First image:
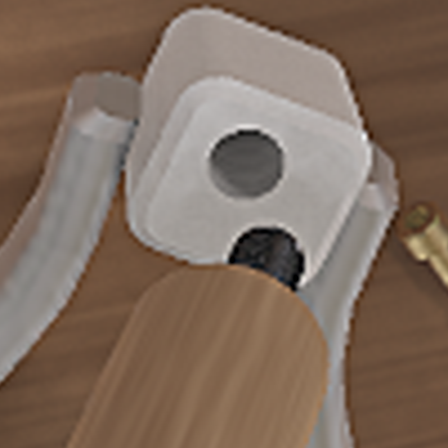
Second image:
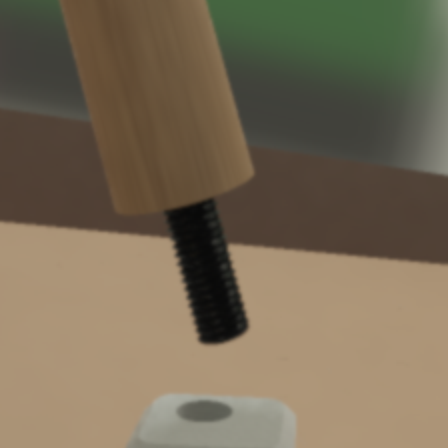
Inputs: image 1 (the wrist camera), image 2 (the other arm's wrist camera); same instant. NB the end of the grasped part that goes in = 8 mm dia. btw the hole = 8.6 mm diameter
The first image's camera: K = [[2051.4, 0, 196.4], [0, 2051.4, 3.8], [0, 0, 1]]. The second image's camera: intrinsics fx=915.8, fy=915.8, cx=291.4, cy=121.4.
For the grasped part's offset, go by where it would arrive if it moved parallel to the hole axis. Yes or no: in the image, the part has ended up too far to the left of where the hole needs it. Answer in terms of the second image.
No
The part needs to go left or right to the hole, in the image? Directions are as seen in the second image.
Left
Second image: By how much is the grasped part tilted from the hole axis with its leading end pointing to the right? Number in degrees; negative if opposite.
16
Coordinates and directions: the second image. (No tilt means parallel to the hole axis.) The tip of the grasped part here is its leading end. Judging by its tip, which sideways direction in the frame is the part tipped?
Right
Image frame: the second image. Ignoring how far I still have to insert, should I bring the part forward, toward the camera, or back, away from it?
I should bring it back.
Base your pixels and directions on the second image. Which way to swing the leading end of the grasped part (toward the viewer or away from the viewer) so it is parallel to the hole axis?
toward
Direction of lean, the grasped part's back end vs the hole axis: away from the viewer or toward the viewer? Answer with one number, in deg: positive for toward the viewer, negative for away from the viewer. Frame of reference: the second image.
4
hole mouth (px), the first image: (246, 164)
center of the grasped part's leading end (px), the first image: (269, 257)
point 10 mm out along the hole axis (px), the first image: (255, 205)
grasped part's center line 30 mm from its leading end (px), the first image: (208, 400)
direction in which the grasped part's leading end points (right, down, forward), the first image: [0.22, -0.32, 0.92]
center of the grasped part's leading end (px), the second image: (224, 333)
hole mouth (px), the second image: (204, 410)
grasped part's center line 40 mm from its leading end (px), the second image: (151, 66)
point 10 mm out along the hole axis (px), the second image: (206, 345)
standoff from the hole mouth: 13 mm
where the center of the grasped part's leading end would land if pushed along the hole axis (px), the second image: (221, 421)
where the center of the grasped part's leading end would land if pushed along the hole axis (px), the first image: (257, 202)
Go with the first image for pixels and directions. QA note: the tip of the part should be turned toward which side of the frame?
Left
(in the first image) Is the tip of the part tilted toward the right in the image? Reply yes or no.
yes
